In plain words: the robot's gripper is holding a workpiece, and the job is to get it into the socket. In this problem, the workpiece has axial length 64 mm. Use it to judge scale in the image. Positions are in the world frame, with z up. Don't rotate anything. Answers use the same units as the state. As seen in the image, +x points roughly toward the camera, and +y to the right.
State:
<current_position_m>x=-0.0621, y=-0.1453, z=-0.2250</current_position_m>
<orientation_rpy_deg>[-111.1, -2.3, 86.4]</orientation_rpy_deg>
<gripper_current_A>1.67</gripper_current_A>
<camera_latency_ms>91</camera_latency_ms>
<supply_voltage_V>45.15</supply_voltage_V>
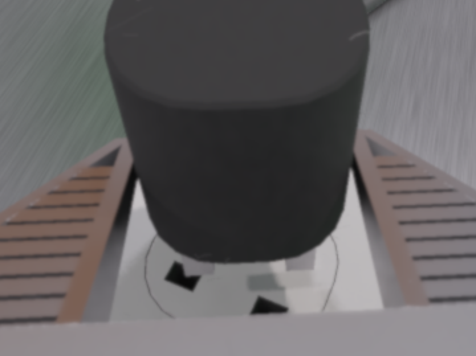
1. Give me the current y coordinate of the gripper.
-0.1453

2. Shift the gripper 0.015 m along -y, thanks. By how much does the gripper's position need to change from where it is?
x=0.0000, y=-0.0150, z=0.0000

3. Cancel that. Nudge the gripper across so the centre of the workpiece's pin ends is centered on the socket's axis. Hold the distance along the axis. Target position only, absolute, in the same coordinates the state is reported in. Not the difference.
x=-0.0596, y=-0.1469, z=-0.2250
